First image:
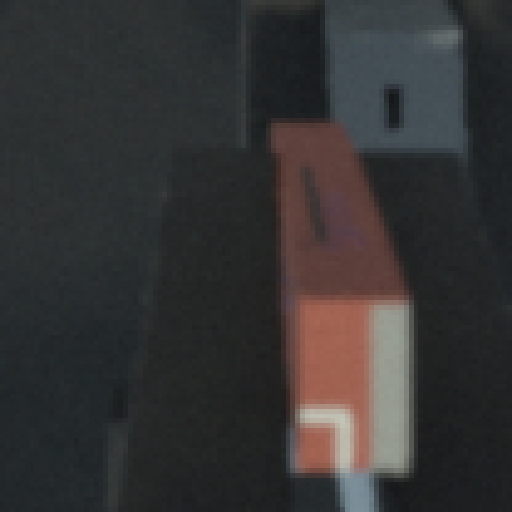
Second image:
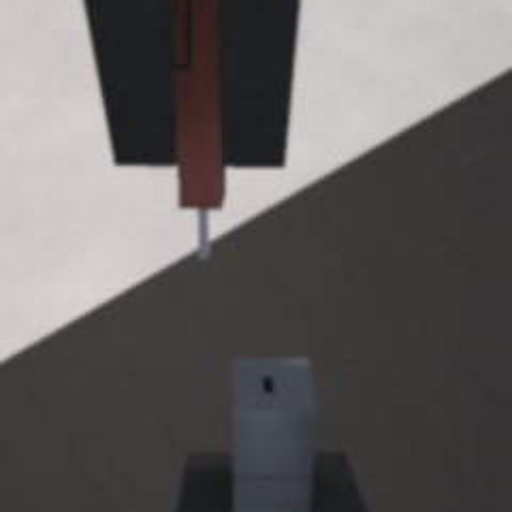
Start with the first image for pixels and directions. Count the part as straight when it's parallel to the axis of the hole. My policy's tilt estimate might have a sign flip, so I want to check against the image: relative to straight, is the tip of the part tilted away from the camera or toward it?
The tip is tilted away from the camera.
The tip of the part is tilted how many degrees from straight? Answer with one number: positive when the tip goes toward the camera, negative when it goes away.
-6.8°
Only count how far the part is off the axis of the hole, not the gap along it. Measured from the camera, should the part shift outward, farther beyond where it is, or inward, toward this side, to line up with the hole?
Outward
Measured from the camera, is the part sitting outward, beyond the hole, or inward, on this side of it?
Inward
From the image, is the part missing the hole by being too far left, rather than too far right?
Yes
